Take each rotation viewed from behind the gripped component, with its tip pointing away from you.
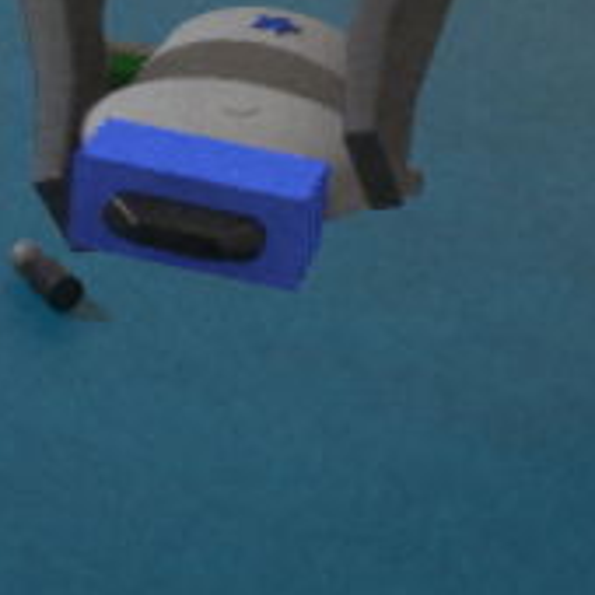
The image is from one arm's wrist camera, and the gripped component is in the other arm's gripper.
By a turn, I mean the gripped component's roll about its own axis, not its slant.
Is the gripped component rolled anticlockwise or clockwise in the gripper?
Anticlockwise

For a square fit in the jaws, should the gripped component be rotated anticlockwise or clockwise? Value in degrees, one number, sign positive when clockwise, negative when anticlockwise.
+20
